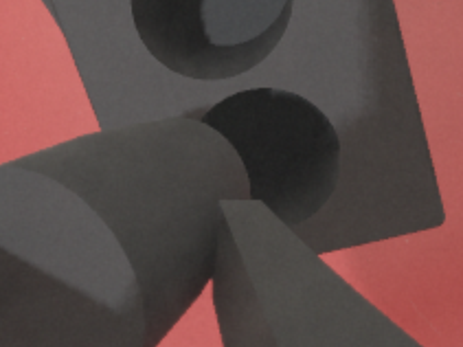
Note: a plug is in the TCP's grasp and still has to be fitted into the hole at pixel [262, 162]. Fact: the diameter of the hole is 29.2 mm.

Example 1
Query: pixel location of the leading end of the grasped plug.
(183, 187)
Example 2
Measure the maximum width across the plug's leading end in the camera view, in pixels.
142 px
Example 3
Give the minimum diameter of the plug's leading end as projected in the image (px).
121 px
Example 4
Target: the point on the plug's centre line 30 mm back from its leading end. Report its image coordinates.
(78, 259)
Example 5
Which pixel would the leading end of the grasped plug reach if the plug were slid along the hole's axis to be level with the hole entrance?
(200, 140)
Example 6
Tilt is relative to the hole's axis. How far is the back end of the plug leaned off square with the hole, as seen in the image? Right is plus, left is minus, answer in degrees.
-19°
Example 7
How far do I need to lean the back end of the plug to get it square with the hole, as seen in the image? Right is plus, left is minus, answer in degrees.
19°
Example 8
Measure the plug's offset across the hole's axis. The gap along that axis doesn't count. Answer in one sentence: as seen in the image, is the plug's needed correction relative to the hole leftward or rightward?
Its needed correction is rightward.
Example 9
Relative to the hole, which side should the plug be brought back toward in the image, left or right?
Right
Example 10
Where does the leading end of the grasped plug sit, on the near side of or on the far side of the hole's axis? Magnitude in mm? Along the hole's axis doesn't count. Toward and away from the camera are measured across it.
Near side, 1.9 mm
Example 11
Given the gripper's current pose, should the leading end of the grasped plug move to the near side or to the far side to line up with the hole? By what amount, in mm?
Far side, 1.9 mm
